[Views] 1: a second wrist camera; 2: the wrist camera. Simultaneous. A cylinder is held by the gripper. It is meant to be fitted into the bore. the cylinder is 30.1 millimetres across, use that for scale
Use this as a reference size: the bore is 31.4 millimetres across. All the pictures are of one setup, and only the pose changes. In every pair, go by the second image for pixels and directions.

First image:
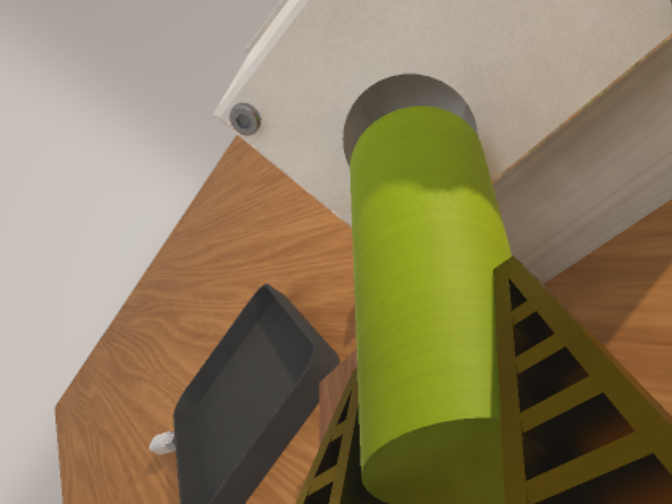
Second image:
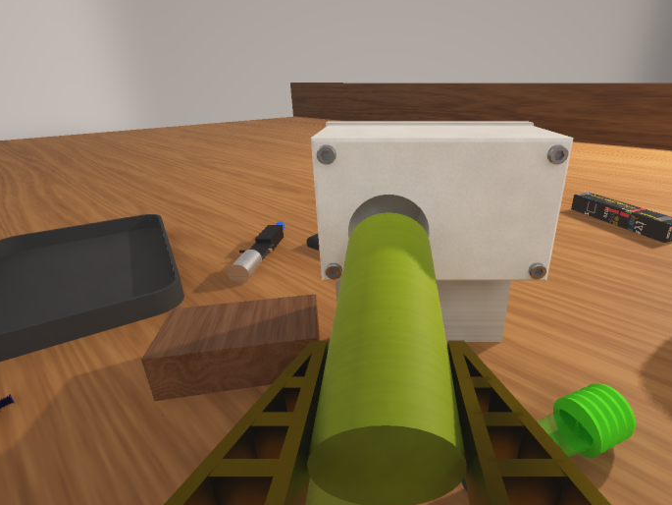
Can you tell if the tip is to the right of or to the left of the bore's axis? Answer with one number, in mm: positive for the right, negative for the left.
0

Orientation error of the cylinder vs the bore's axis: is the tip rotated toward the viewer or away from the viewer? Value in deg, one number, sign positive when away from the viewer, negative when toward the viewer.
-9

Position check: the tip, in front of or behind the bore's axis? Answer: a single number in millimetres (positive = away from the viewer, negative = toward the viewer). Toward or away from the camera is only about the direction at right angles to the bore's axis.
+2
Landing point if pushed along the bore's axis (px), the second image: (388, 239)

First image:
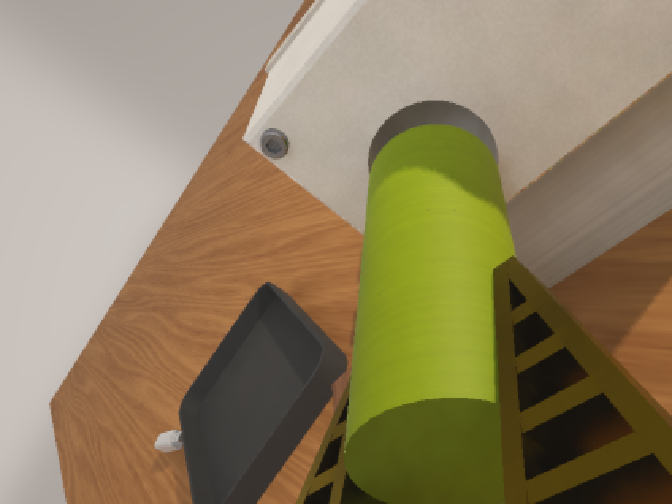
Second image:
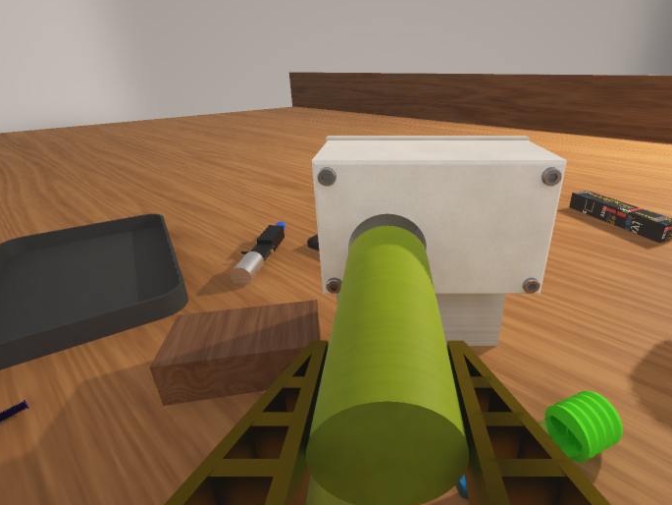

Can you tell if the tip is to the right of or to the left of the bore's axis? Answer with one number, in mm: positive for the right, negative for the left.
0

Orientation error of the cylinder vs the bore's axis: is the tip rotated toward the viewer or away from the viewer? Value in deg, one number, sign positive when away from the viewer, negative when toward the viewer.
0

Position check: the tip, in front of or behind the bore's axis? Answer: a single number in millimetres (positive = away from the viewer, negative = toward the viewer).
0
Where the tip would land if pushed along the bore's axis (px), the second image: (387, 250)
